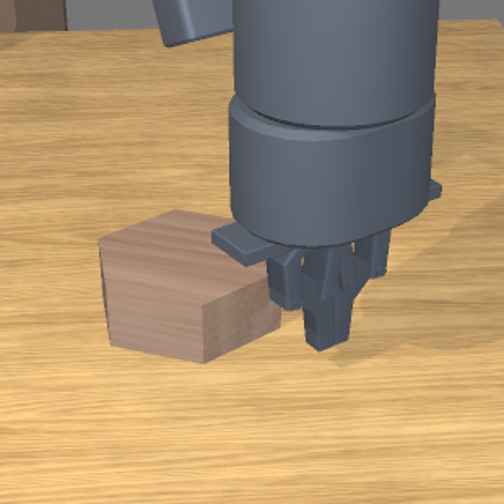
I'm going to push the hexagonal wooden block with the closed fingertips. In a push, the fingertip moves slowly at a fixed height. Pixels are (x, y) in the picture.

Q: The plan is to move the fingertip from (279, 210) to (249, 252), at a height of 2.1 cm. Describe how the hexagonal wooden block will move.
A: It slides, and turns clockwise by about 15° (seen from above).
